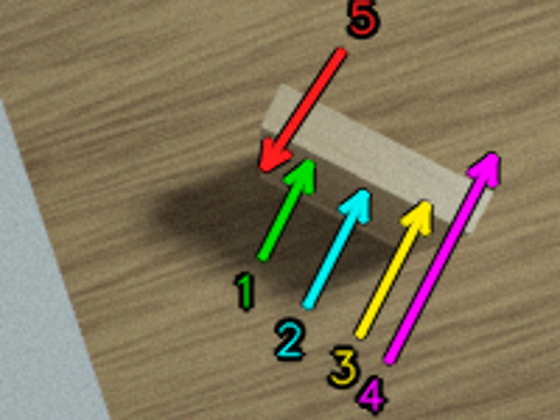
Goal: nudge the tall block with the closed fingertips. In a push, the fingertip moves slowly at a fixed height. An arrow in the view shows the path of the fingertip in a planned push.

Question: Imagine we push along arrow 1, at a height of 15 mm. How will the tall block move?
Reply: It slides, and turns clockwise by about 20° (seen from above).
